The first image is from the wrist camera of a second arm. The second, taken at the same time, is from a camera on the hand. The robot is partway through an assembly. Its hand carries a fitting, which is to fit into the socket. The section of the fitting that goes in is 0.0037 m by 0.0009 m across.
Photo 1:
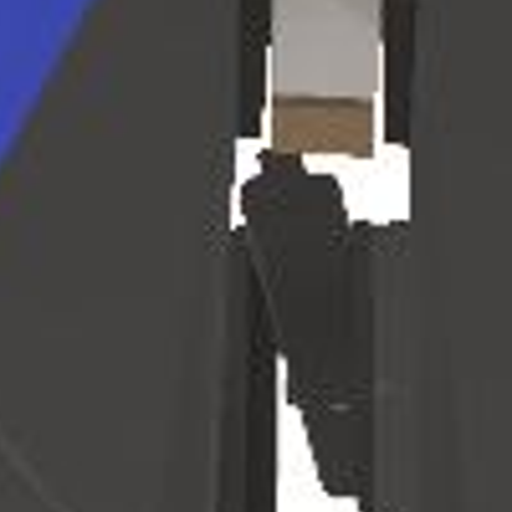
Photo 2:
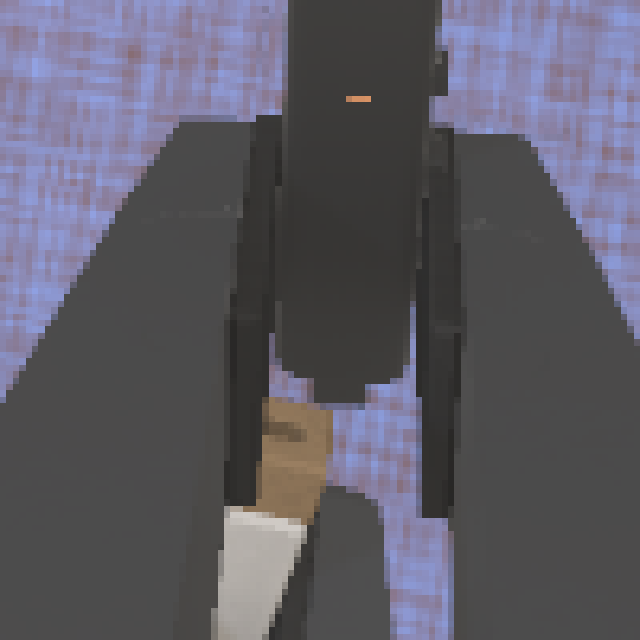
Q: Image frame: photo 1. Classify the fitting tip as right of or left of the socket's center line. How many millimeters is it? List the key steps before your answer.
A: Tip at [278, 152], socket at [323, 132]
Gap along the axis ≈ 3.2 mm
Pushed straight in, it lands at [279, 124]
Its miss has a component of 44.2 px left
Scale that way ≈ 12.96 px/mm
Offset = 44.2 / 12.96 = 3.4 mm
Answer: Left, 3.4 mm
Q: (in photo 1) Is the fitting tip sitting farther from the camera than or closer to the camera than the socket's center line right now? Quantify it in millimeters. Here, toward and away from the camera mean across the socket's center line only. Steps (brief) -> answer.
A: Photo 1: tip at [278, 152], socket at [323, 132]
Photo 2: tip at [338, 400], socket at [274, 426]
Let g be the gap along the axis, d the offset away from photo 1's camera, and s the offset to the right in photo 1
s ≈ -3.4 mm
In photo 1 it looks 1.7 mm out along the axis: 0.64 g - 0.77 d - 0.01 s = 1.7
In photo 2 it looks 2.9 mm out along the axis: 0.62 g + 0.77 d - 0.14 s = 2.9
Solving: g = 3.2 mm, d = 0.5 mm
Answer: Farther, 0.5 mm
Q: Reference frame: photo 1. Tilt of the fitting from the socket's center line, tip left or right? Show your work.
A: Tip at [278, 152]
30 mm back along its center line: [342, 391]
If it were straight, that would be at [276, 382]
The difference has a component of 66.0 px right
At about 11.52 px/mm, that's 66.0 / 11.52 = 5.7 mm
Its rear end leans asin(5.7 / 30) = 11° that way, so its tip points left
Answer: Left
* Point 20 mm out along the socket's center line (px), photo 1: [318, 295]
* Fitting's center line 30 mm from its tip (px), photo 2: [360, 59]
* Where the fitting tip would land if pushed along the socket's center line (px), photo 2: [326, 431]
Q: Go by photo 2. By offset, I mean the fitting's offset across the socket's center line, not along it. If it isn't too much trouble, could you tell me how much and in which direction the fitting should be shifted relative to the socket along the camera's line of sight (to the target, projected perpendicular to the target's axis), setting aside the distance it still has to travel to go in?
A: 1.2 mm toward the camera
